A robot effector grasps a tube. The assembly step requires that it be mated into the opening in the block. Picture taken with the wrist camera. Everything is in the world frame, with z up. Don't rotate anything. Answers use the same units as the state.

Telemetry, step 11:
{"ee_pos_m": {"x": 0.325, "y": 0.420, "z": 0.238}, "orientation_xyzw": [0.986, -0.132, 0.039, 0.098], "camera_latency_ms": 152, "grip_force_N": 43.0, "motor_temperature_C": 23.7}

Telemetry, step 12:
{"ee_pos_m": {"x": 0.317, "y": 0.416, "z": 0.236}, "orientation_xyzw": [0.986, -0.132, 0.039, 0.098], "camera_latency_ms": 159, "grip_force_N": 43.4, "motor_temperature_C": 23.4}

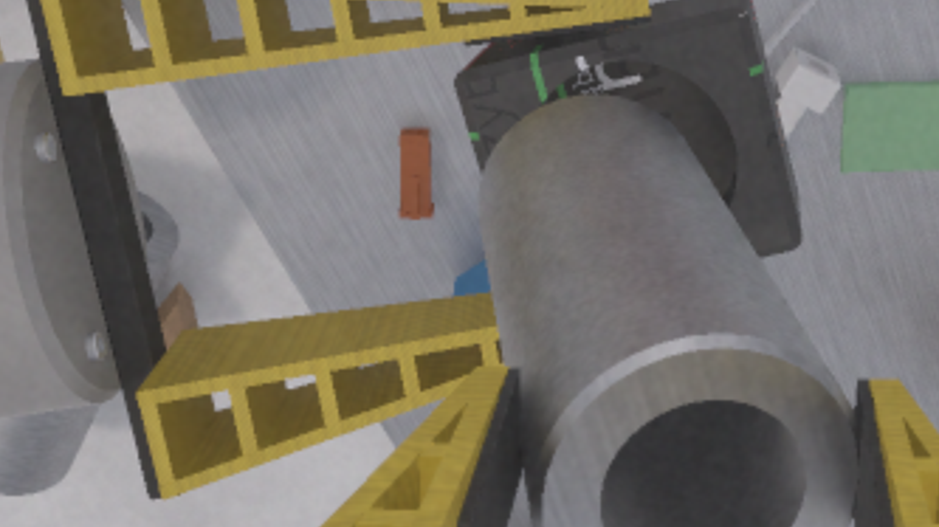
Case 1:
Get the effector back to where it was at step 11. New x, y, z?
{"x": 0.325, "y": 0.420, "z": 0.238}
